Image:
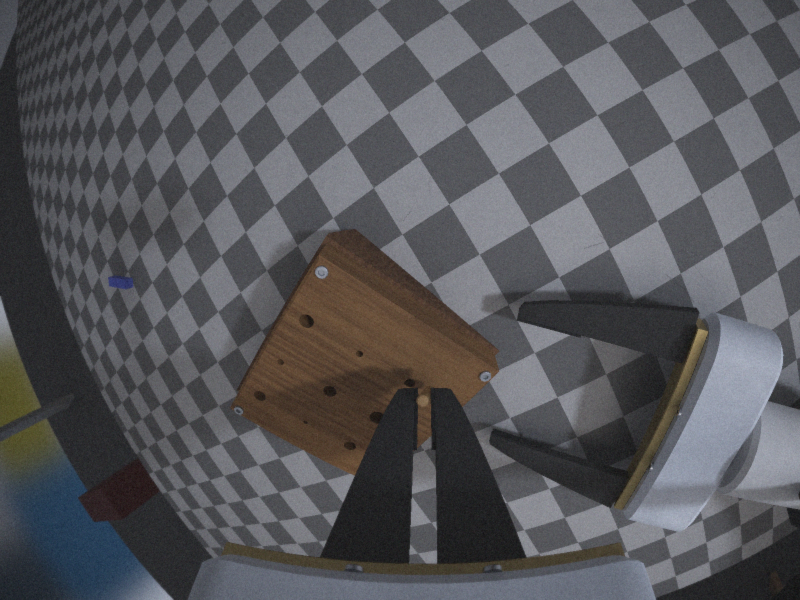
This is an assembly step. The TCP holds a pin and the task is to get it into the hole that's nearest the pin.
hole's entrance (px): (409, 383)
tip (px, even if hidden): (429, 390)
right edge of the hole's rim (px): (414, 383)
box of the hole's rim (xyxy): [404, 379, 414, 387]
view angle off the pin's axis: 7.7 degrees
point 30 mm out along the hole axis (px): (407, 423)
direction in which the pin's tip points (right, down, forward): [0.15, 0.12, 0.98]
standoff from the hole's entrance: 7 mm
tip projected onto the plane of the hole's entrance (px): (429, 381)
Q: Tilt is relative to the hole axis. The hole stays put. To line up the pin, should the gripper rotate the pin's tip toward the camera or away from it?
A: Rotate the tip 32.6° toward the camera.
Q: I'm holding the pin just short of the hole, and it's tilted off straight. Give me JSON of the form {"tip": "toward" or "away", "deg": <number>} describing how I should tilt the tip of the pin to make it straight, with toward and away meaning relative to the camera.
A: {"tip": "toward", "deg": 32.6}
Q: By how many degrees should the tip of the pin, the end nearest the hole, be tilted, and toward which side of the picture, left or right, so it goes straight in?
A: 5.8° to the left
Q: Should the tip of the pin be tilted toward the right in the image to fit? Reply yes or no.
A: no
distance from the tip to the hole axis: 10 mm
